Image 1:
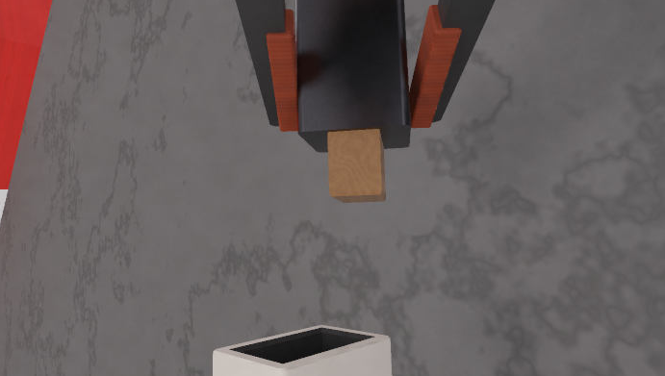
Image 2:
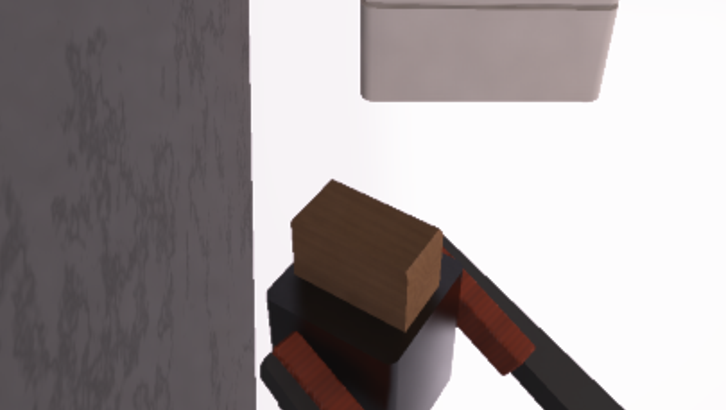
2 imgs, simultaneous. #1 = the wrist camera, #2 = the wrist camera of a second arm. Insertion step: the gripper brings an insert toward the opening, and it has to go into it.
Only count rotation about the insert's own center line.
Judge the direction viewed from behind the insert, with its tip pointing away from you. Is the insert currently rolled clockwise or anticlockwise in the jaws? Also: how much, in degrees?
10° clockwise
